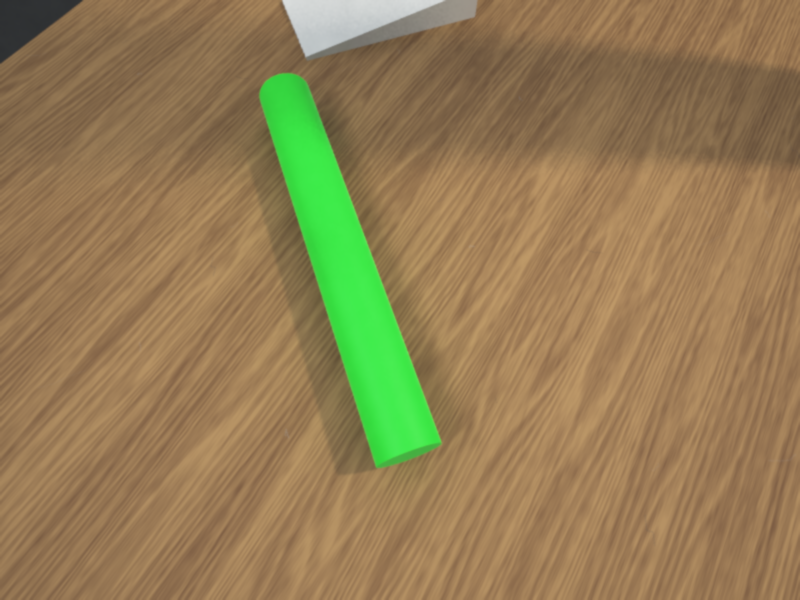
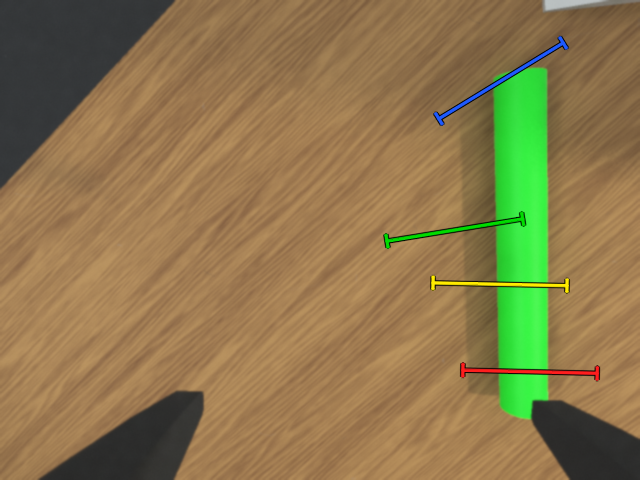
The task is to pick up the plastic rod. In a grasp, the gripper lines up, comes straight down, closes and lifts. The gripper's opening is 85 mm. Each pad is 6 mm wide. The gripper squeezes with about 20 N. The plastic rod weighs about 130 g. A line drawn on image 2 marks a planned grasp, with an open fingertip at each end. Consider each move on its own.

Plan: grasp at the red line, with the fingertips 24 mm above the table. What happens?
It slips out of the fingers as they lift.

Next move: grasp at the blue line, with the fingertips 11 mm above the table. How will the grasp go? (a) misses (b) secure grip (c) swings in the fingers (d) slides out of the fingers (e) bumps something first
d

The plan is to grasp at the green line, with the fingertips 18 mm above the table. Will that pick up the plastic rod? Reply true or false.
false
